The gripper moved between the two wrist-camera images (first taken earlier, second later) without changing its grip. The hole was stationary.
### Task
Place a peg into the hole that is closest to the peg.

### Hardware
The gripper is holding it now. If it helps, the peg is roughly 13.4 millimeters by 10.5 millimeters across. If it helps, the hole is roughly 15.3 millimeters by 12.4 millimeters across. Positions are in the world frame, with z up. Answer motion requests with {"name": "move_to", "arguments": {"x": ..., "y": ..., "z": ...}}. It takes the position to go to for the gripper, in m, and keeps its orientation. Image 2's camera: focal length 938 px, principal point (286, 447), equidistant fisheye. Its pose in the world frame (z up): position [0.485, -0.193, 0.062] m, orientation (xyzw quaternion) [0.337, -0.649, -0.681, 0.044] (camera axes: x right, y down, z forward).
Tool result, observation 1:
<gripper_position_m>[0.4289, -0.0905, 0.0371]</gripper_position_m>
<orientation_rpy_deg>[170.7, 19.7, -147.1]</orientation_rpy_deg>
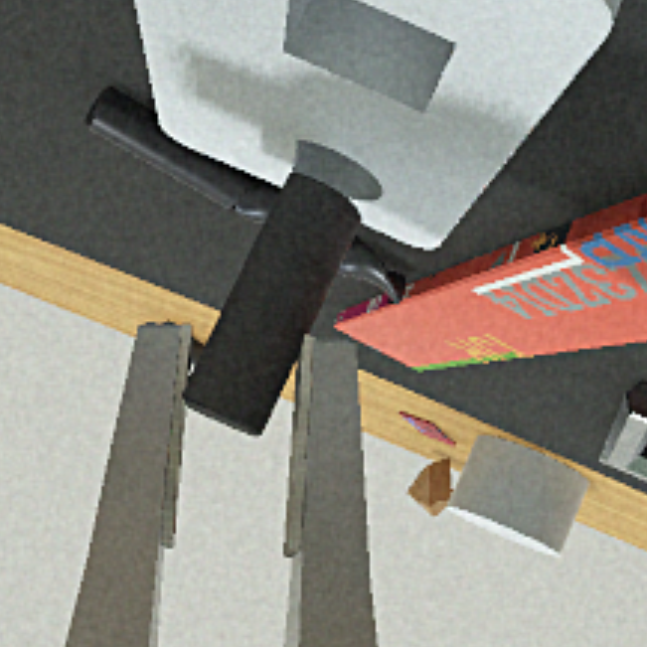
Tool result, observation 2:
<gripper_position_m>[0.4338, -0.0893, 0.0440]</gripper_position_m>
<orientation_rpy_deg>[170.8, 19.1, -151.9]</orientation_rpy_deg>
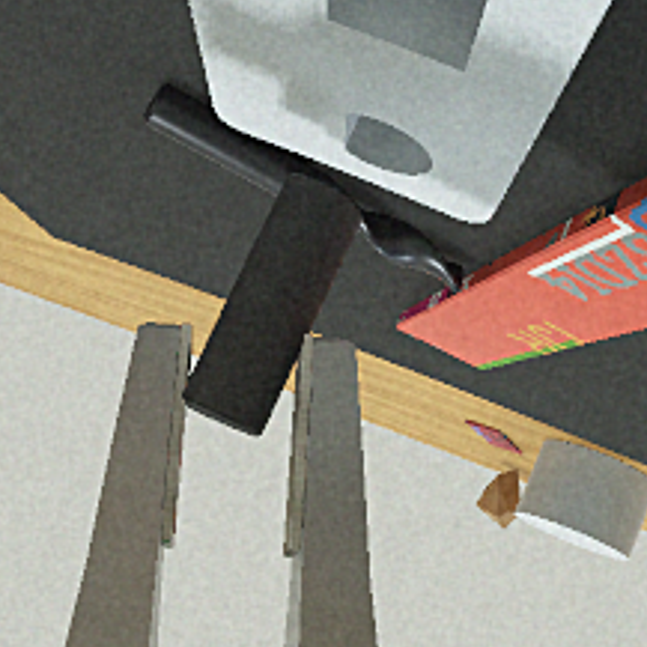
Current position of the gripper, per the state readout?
[0.4338, -0.0893, 0.0440]
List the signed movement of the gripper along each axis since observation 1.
[0.0049, 0.0012, 0.0069]
